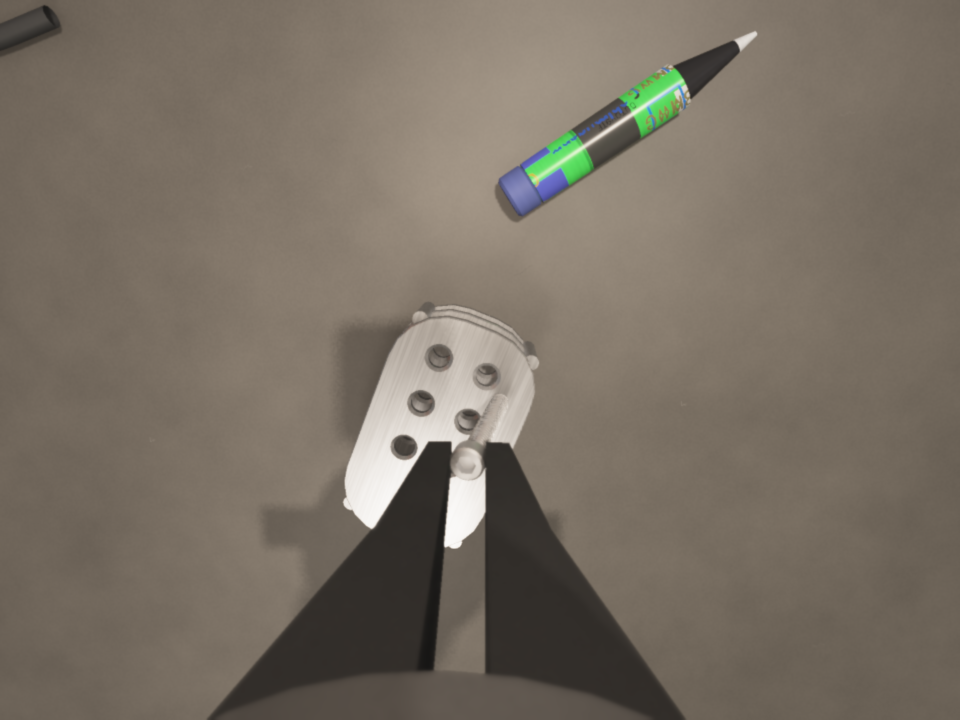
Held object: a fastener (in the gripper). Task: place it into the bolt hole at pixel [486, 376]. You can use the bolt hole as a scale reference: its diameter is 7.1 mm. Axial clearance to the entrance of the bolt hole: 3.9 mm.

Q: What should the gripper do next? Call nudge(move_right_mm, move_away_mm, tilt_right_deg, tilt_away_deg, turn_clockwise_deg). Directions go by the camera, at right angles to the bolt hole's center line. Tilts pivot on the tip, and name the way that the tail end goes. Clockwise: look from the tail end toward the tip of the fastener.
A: nudge(-4.5, -7.1, 12, -5, 0)
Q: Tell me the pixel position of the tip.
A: (500, 402)
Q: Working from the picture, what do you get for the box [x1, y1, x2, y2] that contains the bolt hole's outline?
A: [475, 366, 497, 387]
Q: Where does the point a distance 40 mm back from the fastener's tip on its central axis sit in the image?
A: (468, 459)
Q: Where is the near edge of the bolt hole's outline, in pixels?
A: (487, 366)
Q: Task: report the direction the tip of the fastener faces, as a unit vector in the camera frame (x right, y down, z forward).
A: [0.23, -0.31, 0.92]
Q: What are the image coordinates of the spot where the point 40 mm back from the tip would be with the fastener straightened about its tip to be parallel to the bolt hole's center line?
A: (500, 448)
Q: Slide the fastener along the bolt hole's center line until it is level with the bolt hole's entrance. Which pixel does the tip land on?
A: (500, 398)
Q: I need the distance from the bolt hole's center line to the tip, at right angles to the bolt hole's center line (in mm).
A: 8.5 mm
